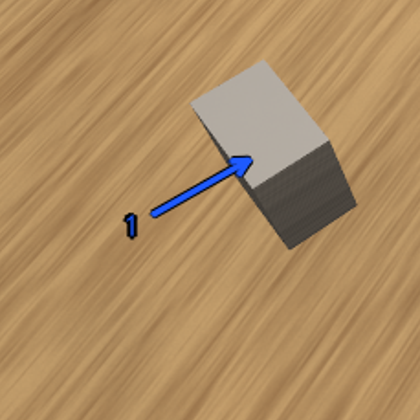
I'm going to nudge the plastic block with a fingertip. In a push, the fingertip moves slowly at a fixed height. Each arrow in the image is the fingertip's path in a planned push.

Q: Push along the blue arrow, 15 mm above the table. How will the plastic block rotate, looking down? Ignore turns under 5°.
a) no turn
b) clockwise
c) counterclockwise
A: b
